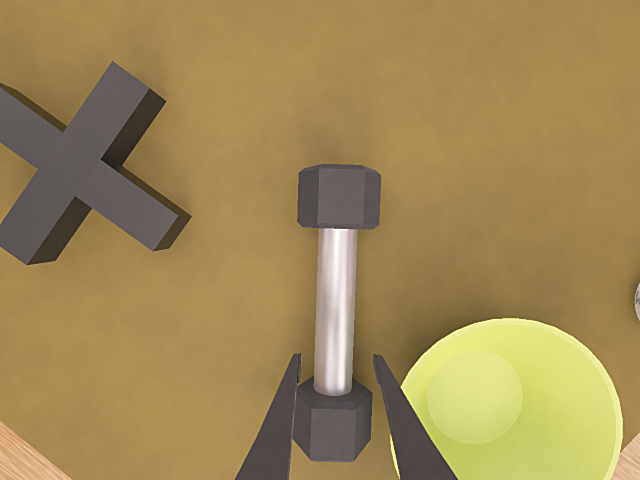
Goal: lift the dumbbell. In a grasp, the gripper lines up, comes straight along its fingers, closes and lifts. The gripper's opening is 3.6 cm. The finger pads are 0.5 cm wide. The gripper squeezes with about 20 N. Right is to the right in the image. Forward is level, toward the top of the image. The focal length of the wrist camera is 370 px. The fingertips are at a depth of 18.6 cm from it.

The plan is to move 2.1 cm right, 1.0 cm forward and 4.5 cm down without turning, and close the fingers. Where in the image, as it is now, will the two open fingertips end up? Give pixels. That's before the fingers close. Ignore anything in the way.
[338, 315] and [395, 315]

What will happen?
A finger hits the dumbbell on the way in.

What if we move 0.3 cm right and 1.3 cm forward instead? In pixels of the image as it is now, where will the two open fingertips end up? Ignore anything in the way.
[307, 331] and [378, 332]

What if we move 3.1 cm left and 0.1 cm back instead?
[239, 359] and [310, 360]

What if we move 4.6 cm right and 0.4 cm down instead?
[391, 354] and [461, 355]

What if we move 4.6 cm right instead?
[391, 356] and [463, 357]
